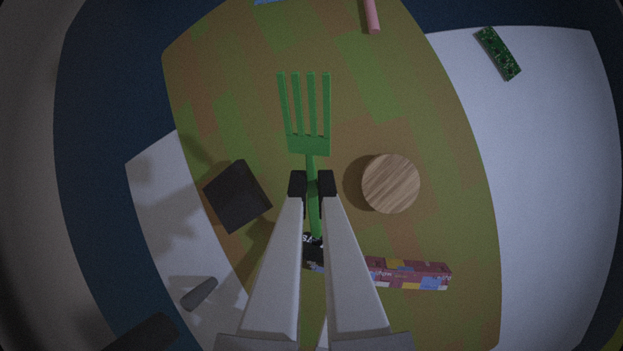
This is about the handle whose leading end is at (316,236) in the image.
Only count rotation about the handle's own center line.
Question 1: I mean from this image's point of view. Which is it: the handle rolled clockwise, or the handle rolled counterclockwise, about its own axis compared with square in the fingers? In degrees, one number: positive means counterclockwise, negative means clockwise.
-12
